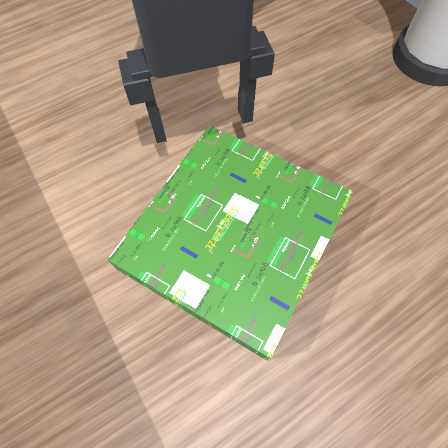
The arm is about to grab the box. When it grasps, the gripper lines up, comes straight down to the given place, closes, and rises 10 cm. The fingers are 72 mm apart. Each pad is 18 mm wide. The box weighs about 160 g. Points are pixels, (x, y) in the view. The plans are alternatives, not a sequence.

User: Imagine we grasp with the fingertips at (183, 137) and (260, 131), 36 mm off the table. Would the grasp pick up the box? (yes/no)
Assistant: no

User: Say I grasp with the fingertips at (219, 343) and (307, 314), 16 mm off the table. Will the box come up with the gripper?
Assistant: No.
